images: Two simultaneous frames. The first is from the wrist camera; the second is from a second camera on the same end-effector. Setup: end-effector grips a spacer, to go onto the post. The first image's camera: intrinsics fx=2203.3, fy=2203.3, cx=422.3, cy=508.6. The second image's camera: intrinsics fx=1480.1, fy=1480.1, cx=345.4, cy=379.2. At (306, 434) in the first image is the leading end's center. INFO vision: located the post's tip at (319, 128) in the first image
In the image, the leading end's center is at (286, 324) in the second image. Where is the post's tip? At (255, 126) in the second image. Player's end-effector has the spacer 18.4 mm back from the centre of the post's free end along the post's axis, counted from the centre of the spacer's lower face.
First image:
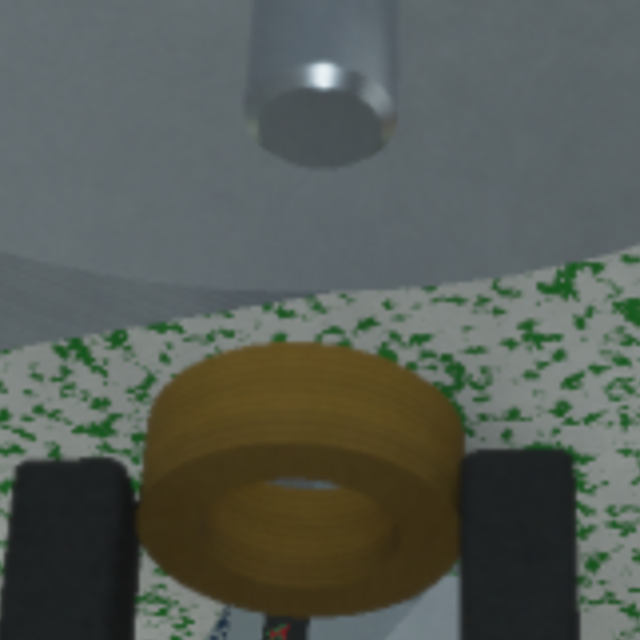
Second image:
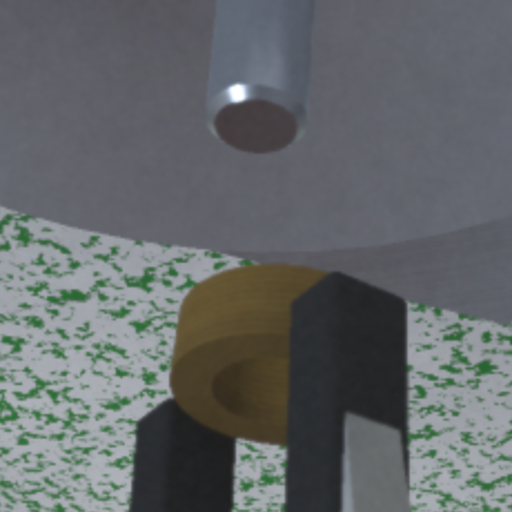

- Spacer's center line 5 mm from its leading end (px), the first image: (301, 508)
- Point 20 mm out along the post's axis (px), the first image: (305, 411)
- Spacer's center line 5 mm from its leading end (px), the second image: (280, 375)
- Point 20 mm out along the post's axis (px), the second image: (239, 318)
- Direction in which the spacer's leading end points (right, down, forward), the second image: [0.07, -0.85, 0.51]
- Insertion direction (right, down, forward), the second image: [0.04, -0.86, 0.50]
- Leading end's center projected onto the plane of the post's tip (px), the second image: (297, 150)
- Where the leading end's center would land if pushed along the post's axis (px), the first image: (319, 181)
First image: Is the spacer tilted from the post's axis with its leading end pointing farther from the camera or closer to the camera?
Farther
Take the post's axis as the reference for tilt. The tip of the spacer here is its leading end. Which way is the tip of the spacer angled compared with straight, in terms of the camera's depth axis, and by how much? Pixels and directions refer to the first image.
Away from the camera, 2°
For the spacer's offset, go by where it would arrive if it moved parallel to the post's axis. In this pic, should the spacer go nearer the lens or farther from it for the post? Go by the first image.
Nearer
